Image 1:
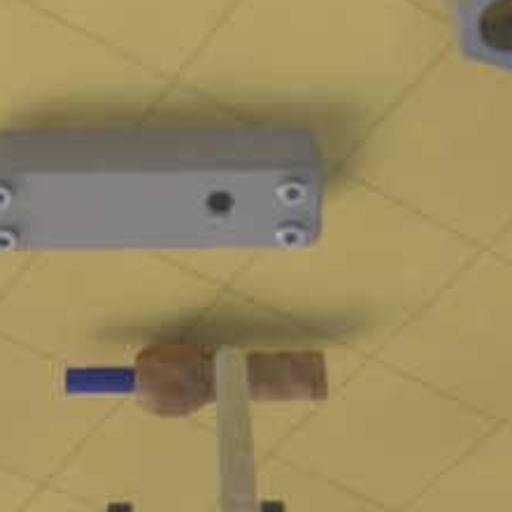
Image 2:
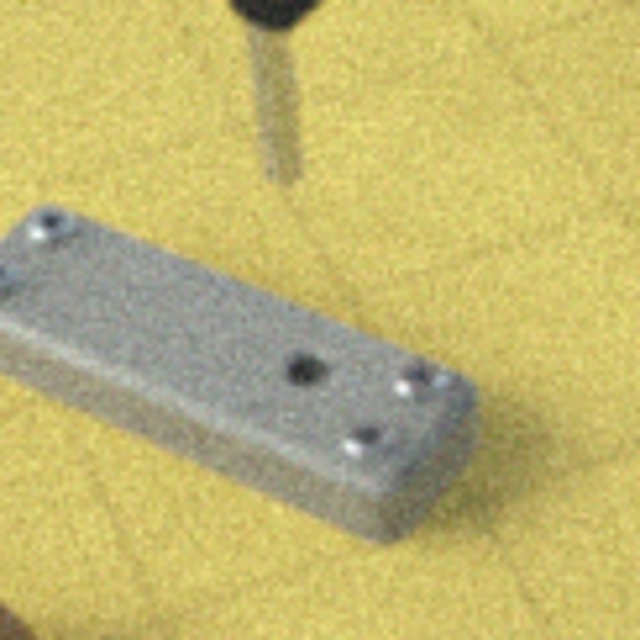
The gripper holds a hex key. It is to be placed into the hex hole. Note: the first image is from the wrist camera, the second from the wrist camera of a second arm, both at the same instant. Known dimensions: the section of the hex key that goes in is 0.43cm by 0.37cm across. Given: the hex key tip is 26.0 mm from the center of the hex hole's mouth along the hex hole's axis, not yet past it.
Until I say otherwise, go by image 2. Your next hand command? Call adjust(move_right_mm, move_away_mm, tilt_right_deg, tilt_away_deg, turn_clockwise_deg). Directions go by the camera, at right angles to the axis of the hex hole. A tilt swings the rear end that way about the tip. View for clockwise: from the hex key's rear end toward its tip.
adjust(0.0, 0.0, 0, 0, 0)
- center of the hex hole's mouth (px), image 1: (221, 204)
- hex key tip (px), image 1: (230, 355)
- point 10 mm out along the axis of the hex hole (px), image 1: (224, 255)
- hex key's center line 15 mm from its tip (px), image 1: (237, 475)
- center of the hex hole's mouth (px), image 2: (308, 367)
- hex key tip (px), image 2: (285, 175)
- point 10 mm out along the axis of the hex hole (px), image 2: (299, 297)
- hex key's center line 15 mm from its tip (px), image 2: (269, 47)
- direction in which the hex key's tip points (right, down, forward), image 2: [0.02, 0.68, 0.73]
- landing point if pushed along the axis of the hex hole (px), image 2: (308, 367)
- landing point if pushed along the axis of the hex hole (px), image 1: (221, 204)
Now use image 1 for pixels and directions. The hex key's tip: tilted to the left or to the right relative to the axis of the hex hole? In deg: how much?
0°
